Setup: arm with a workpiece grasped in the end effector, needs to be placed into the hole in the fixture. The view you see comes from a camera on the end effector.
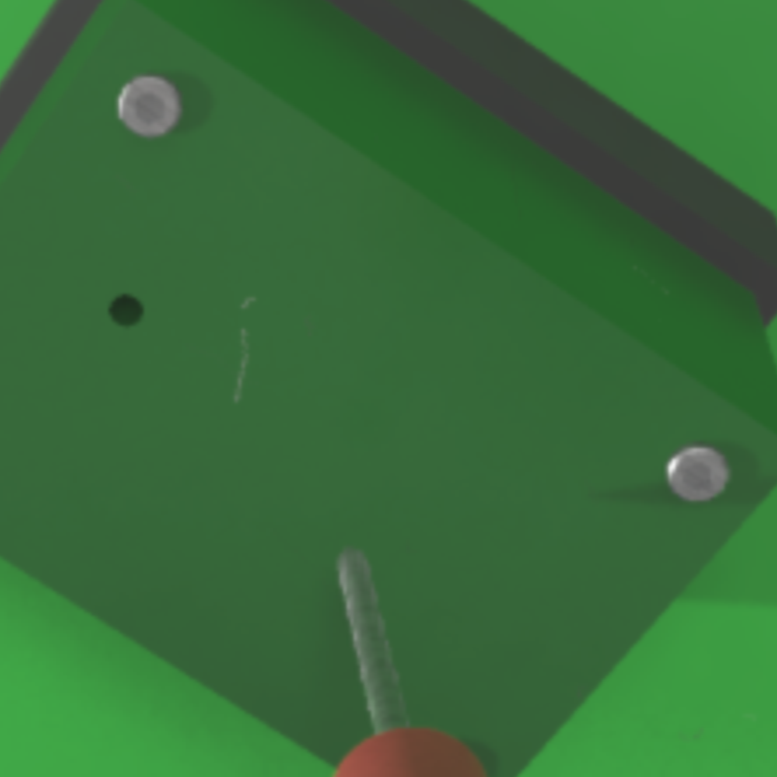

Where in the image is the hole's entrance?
(126, 310)
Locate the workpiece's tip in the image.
(348, 547)
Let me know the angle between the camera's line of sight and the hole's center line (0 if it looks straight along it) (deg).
23°
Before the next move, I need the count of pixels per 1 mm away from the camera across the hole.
12.6
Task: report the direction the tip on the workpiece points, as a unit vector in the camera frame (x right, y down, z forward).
[-0.02, -0.29, 0.96]
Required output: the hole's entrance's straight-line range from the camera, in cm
18.1 cm
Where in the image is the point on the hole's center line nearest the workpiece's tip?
(110, 360)
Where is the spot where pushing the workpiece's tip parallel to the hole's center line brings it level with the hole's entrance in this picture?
(352, 490)
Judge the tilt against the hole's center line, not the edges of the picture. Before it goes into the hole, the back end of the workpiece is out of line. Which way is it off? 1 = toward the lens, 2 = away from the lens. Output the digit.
1
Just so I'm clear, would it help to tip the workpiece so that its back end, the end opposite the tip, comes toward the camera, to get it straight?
No
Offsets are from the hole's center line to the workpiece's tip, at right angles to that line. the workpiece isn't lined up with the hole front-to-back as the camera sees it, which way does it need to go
forward, toward the camera
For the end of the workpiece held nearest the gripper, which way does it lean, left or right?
right
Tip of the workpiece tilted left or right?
Left
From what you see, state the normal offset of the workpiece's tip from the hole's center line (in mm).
22 mm
